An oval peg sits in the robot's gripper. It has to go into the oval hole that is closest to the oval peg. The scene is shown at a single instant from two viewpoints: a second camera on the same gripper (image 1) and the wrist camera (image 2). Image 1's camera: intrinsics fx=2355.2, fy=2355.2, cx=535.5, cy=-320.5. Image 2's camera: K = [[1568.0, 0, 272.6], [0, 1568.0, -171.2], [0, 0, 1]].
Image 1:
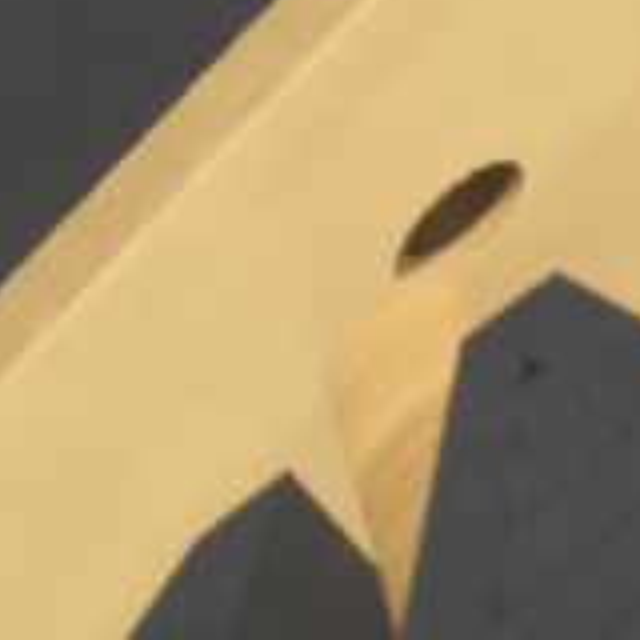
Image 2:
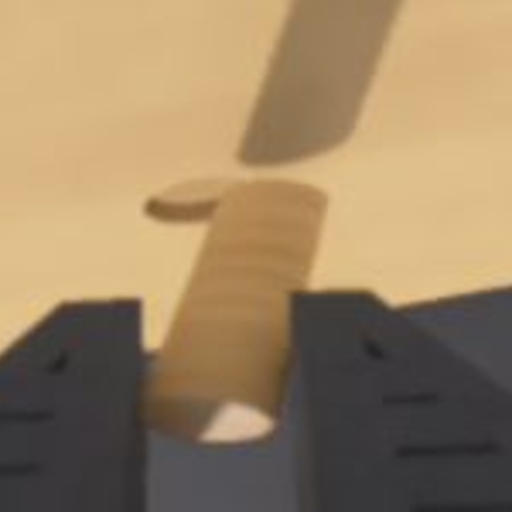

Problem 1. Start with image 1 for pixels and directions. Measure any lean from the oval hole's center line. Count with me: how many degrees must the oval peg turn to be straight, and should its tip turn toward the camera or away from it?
7.2 degrees, toward the camera.

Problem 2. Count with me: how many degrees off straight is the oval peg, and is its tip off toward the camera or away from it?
7.2 degrees, away from the camera.

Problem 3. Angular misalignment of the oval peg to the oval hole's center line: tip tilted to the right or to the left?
left

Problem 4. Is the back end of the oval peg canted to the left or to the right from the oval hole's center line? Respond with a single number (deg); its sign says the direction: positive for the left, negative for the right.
-7.9

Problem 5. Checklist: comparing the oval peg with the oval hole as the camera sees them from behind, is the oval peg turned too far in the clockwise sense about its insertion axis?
Yes

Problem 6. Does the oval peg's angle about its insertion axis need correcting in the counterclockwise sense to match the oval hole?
Yes.

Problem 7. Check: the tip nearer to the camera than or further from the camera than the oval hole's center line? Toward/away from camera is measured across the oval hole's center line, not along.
further

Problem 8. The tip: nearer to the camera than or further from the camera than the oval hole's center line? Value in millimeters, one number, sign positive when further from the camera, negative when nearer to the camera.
4
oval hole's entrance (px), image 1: (459, 226)
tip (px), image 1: (387, 328)
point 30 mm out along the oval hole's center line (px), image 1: (486, 639)
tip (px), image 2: (275, 196)
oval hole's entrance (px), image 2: (201, 199)
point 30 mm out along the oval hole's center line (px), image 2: (201, 468)
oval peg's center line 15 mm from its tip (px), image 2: (238, 313)
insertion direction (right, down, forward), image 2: [-0.04, -0.19, 0.98]
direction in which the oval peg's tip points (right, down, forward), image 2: [0.14, -0.21, 0.97]
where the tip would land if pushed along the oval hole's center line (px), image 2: (274, 183)
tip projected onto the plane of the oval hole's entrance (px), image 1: (387, 306)

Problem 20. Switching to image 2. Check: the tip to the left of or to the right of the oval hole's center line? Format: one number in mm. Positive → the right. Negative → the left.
5
